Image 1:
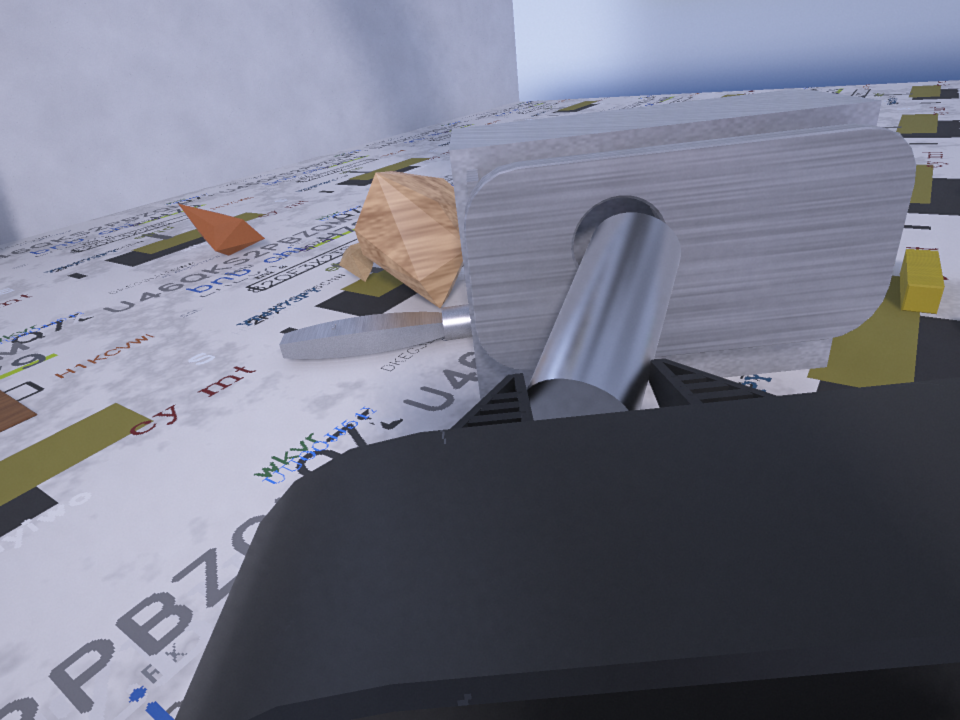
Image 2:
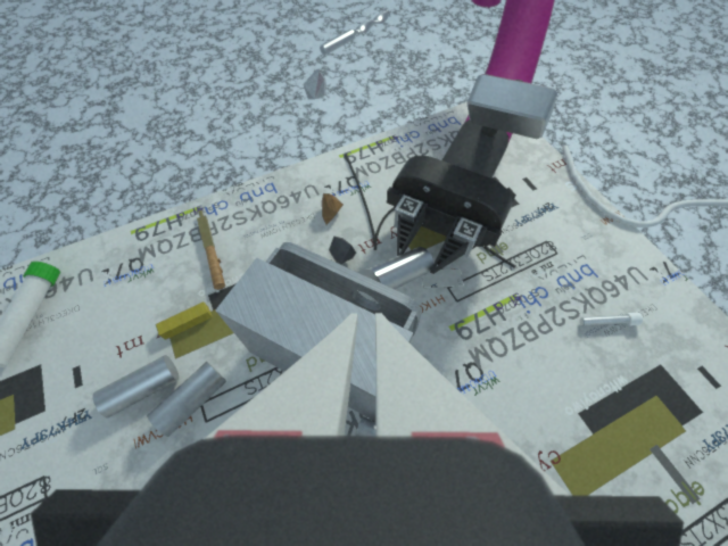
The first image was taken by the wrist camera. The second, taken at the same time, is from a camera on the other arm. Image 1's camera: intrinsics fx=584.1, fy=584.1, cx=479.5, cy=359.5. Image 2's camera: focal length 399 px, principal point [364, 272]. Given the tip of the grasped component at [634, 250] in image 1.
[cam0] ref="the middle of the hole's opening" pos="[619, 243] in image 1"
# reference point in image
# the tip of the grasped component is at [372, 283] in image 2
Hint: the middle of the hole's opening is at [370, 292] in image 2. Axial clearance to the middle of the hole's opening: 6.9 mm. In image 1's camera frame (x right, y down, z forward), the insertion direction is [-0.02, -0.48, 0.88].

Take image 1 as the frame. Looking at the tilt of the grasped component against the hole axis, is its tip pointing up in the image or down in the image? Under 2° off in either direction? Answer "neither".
up

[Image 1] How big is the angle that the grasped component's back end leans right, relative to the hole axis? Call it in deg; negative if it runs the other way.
-23

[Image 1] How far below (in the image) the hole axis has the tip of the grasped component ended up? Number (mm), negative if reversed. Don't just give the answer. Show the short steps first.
Tip at [634, 250], hole at [619, 243]
Gap along the axis ≈ 6.9 mm
Pushed straight in, it lands at [627, 242]
Its miss has a component of 1.7 px up in the image
Scale that way ≈ 3.85 px/mm
Offset = 1.7 / 3.85 = 0.4 mm
Answer: -0.4
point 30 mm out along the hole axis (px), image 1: [652, 287]
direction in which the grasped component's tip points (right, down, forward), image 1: [0.37, -0.72, 0.59]
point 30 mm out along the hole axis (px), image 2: [389, 260]
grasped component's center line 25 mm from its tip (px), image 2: [397, 271]
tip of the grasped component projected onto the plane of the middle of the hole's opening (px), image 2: [367, 291]

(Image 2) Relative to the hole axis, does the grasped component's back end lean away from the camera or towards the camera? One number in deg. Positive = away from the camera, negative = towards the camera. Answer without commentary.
13

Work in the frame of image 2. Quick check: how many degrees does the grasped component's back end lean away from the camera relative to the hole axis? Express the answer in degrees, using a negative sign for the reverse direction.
13
